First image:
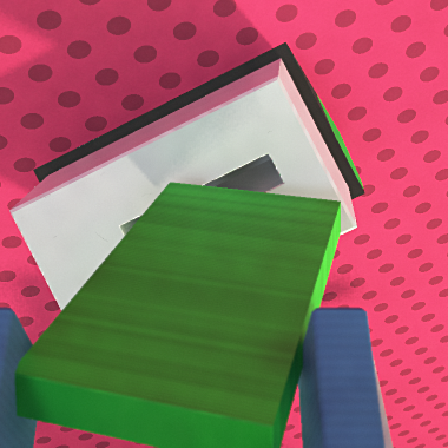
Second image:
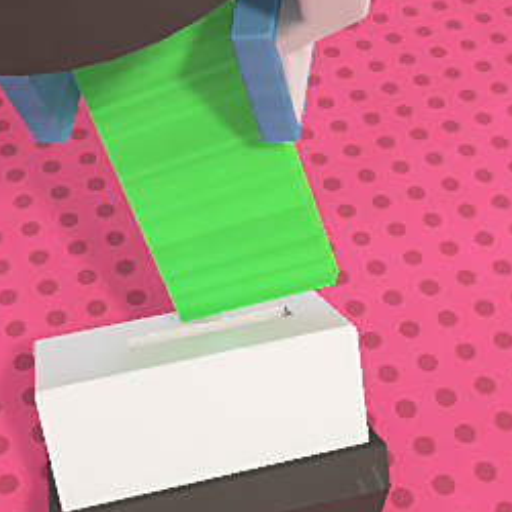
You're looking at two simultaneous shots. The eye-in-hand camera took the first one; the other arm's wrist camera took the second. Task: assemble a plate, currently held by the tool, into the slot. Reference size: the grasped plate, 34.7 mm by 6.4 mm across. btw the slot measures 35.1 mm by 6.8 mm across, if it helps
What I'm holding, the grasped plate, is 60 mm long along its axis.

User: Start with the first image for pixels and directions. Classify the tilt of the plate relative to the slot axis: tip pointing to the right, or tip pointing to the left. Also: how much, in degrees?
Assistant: 9 degrees right
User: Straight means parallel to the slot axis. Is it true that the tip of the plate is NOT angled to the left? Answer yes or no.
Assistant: yes
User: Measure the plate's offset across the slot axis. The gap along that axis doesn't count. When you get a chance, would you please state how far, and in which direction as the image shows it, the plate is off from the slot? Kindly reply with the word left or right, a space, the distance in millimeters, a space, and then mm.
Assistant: right 10 mm
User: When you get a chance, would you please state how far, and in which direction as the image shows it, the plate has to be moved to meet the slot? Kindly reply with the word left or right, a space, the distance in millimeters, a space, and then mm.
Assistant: left 10 mm
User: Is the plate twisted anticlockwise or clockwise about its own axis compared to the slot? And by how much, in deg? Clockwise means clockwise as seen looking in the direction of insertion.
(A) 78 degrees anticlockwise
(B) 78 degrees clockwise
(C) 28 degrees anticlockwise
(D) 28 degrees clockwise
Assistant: D
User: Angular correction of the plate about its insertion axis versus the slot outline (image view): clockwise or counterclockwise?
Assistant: counterclockwise
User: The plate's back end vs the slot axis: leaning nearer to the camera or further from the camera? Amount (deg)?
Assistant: 10 degrees further
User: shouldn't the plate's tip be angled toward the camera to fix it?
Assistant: no
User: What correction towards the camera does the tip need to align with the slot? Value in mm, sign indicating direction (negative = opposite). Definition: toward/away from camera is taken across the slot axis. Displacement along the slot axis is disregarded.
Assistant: -5
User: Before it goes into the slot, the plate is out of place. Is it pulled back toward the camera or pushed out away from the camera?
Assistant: Pulled back
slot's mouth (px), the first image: [200, 204]
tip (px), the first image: [252, 205]
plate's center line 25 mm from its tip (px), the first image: [216, 272]
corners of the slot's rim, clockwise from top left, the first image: [119, 226], [268, 153], [283, 183], [134, 254]
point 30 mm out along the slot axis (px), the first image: [177, 265]
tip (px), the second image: [258, 297]
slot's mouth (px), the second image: [210, 326]
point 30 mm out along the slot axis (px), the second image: [186, 188]
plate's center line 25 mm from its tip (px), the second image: [215, 188]
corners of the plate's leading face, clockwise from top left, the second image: [190, 310], [339, 271], [334, 284], [182, 323]
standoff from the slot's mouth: 5 mm
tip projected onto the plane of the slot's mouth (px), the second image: [262, 320]
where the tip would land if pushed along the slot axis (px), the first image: [254, 197]
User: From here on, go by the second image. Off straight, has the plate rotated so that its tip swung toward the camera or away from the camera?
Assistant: Away from the camera
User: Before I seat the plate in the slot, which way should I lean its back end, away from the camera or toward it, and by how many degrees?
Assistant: Away from the camera, by 4 degrees.
